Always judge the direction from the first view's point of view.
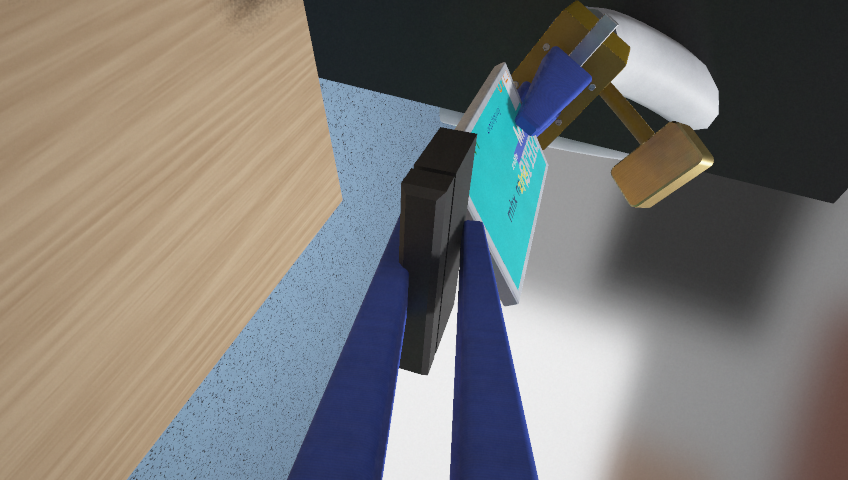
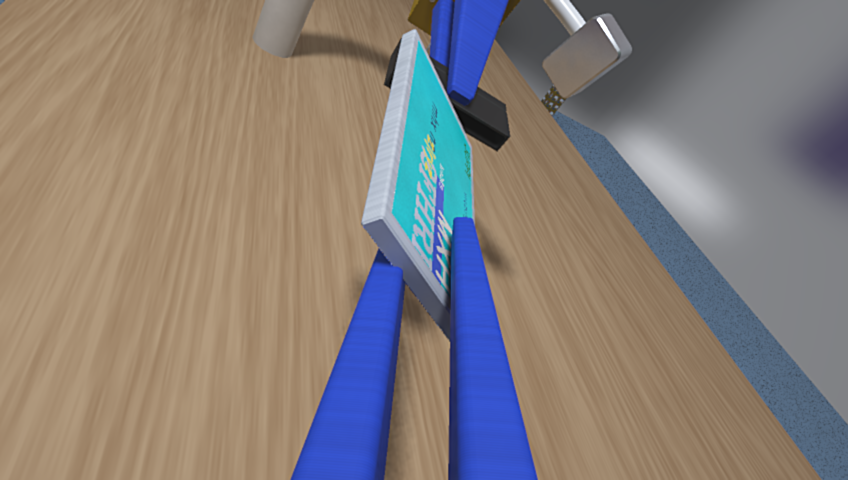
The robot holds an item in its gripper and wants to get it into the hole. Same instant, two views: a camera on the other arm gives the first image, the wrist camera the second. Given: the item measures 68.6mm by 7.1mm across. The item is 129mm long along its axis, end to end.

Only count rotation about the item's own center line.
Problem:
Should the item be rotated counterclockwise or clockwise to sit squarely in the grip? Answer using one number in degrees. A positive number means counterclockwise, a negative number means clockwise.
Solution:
28
